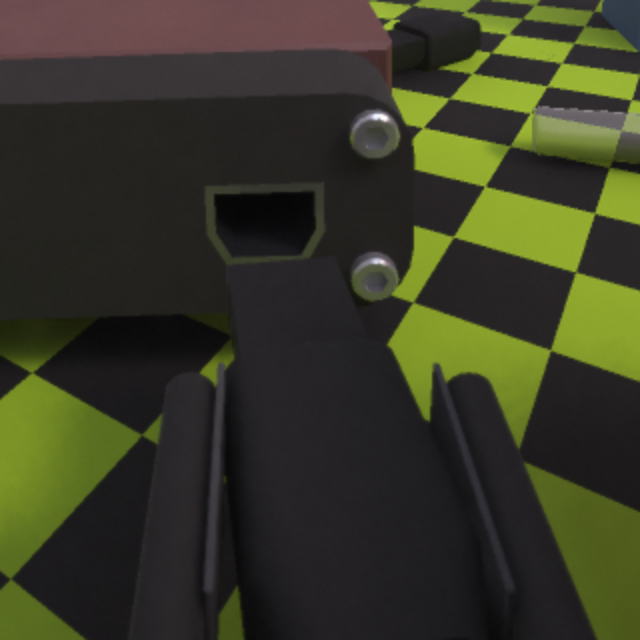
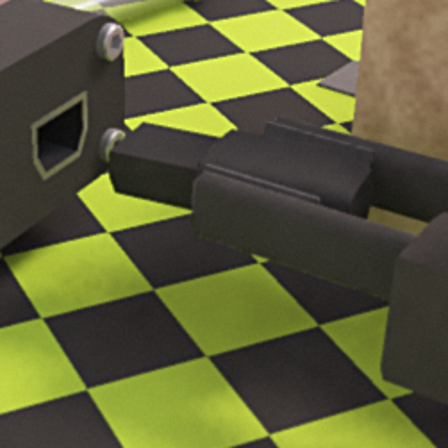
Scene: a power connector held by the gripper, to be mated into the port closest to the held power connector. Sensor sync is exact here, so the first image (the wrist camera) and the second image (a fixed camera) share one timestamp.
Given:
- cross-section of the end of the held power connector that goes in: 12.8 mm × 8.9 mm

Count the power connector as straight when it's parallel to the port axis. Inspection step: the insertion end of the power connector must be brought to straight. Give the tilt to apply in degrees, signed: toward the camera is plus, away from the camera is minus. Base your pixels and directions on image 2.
-6°

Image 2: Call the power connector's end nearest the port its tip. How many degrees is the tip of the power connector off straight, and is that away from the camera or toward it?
6°, toward the camera

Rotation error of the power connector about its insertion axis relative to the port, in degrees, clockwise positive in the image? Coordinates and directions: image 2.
+2

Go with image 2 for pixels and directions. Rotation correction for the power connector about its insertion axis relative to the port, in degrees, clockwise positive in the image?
-2

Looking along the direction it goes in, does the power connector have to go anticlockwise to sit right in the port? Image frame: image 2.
Yes

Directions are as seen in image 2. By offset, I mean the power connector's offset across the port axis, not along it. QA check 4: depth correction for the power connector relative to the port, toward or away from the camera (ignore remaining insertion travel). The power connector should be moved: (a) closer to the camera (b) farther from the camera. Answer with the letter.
a

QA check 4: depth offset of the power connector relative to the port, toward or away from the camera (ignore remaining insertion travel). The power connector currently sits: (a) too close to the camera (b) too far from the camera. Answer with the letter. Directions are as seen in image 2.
b

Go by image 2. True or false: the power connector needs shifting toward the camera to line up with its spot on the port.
True

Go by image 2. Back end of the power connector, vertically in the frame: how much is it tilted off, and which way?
5°, up
